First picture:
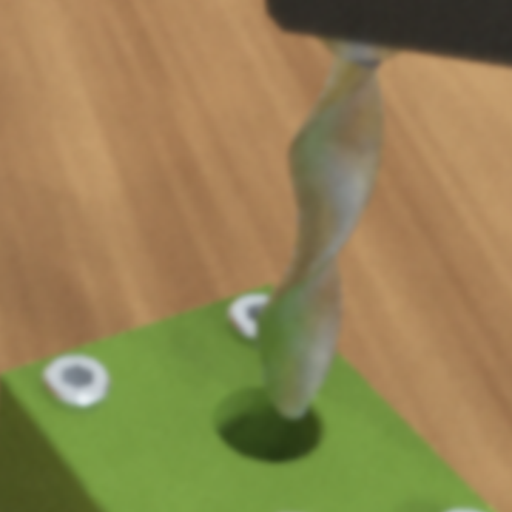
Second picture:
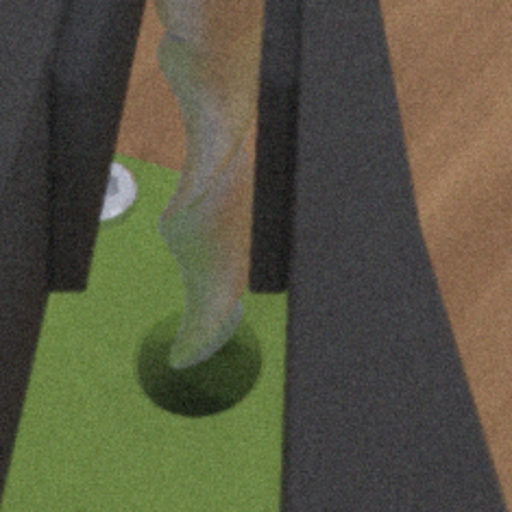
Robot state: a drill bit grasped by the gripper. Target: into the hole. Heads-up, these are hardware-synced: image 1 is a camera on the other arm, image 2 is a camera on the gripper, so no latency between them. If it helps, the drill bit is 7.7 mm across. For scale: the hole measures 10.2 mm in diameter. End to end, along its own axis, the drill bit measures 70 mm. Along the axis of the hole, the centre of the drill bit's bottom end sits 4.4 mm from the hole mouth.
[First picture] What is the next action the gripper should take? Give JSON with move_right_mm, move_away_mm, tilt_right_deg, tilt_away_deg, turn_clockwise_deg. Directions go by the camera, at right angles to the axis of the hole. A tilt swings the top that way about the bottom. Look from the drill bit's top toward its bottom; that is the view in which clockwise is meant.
{"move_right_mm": -0.9, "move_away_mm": -0.1, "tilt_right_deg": 0, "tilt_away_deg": 0, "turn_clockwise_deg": 0}
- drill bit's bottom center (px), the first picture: (283, 389)
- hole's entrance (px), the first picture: (267, 421)
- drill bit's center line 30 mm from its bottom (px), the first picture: (341, 126)
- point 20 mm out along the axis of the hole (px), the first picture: (302, 259)
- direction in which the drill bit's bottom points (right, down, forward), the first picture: [-0.02, 0.77, 0.64]
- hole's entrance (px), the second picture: (199, 357)
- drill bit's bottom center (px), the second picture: (206, 334)
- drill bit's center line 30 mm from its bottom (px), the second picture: (210, 89)
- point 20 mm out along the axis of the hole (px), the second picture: (202, 207)
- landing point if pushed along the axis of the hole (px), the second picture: (205, 365)
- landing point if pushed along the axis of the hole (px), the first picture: (276, 422)
